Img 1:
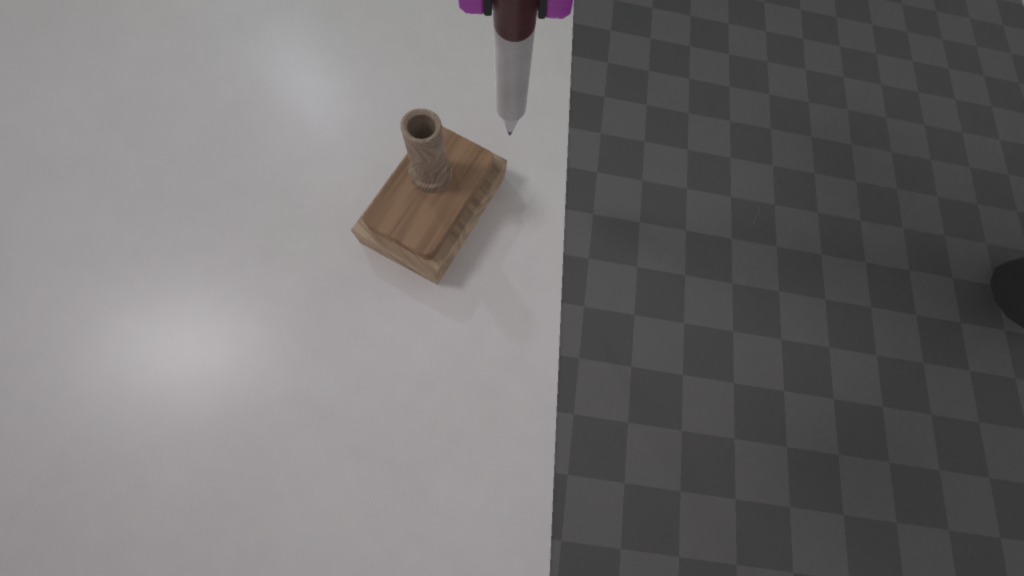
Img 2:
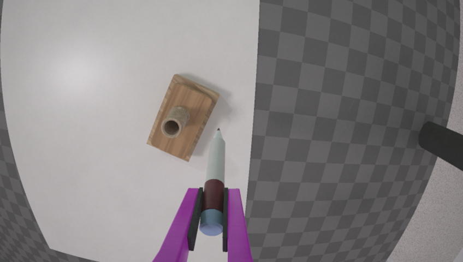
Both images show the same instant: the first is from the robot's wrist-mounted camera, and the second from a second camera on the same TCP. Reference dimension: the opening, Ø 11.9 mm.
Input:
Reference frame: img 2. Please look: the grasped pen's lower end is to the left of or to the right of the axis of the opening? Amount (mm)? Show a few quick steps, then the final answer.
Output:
Leading end at [218, 128], opening at [171, 128]
Gap along the axis ≈ 0.3 mm
Pushed straight in, it lands at [218, 128]
Its miss has a component of 45.8 px right
Scale that way ≈ 1.31 px/mm
Offset = 45.8 / 1.31 = 35.0 mm
Answer: Right, 35.0 mm

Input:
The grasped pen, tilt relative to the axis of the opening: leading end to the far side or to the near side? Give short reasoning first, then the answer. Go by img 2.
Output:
If it were straight, the grasped pen would be seen about 17° from end-on
It's seen about 29° from end-on
Its tail end leans 29 - 17 = 12° to the far side, so its leading end points to the near side
Answer: Near side
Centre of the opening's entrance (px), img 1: [421, 124]
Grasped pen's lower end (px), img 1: [509, 134]
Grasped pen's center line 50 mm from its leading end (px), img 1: [513, 54]
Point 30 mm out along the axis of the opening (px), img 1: [408, 64]
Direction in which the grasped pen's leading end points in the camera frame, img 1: [-0.02, 0.06, 1.00]
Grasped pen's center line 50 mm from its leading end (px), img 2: [215, 171]
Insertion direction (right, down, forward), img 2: [-0.06, -0.29, 0.95]
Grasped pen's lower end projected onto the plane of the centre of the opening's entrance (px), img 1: [509, 134]
